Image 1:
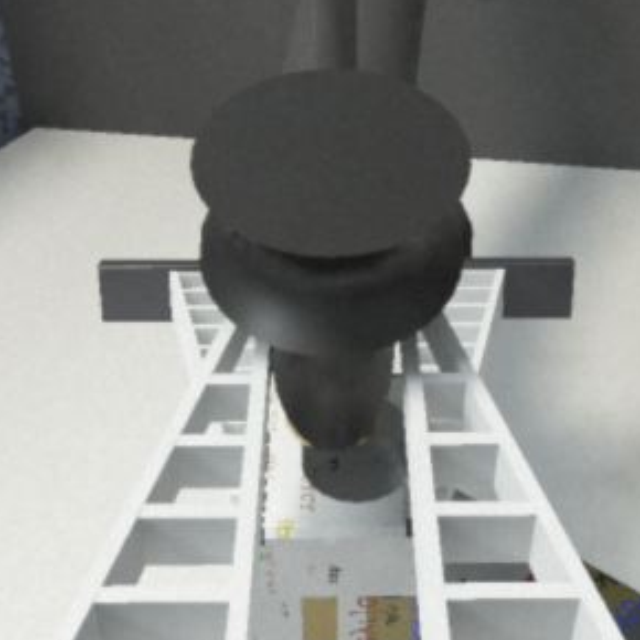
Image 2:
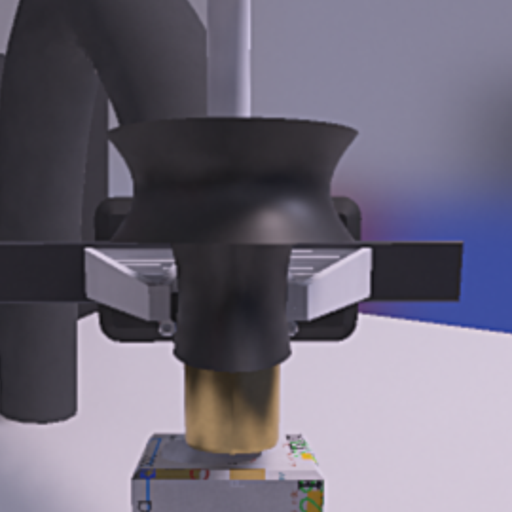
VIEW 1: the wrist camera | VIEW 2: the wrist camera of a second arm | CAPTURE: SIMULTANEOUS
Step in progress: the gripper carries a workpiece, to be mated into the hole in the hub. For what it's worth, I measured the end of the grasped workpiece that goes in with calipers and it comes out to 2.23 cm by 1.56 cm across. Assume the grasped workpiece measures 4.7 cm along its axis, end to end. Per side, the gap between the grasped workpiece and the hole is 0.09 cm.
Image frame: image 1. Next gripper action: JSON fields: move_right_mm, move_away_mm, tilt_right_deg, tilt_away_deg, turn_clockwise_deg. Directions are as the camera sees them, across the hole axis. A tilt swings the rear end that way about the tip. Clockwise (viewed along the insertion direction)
{"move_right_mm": 3.6, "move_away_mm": -6.0, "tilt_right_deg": 0, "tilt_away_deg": -2, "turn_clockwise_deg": 0}
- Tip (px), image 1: (333, 404)
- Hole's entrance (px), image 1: (355, 444)
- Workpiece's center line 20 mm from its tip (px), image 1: (332, 307)
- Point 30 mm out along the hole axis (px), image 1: (356, 298)
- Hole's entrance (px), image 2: (211, 449)
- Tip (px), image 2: (232, 439)
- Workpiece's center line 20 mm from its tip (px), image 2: (232, 317)
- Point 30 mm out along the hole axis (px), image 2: (210, 272)
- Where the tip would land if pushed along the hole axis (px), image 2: (232, 456)
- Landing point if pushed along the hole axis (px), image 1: (333, 417)
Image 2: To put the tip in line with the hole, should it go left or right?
Left
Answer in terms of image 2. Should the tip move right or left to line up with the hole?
Left
